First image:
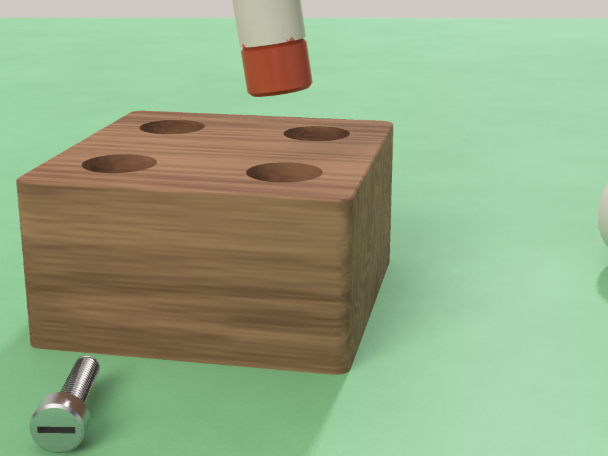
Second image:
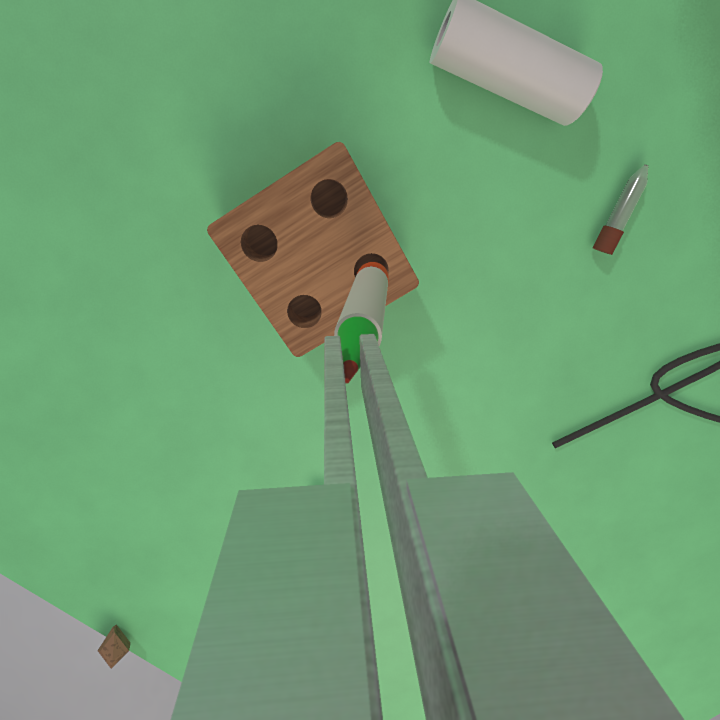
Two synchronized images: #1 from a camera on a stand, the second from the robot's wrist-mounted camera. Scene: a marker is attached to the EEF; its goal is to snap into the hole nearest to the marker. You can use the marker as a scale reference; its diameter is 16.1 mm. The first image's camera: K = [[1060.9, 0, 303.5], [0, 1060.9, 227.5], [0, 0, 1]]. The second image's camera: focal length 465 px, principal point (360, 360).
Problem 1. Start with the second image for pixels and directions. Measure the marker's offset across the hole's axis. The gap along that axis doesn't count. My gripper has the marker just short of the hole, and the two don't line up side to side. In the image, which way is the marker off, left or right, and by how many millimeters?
Left, 1 mm
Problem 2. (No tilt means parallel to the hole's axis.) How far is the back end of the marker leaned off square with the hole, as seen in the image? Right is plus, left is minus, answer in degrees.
-9°
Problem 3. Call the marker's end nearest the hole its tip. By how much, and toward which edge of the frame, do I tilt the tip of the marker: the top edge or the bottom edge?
3° toward the bottom edge
